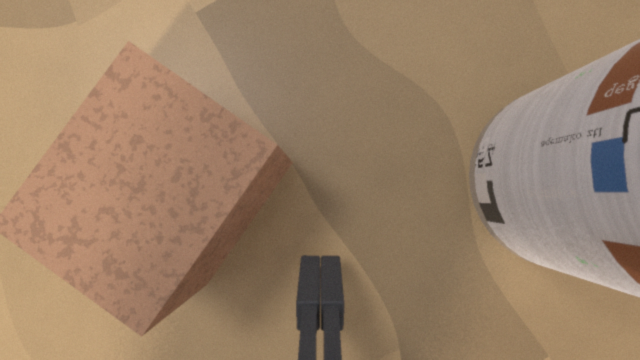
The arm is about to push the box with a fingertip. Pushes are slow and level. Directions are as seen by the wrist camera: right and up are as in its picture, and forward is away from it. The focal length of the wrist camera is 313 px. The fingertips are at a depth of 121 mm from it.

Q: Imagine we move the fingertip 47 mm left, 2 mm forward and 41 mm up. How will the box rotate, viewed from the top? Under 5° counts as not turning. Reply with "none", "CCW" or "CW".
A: CCW
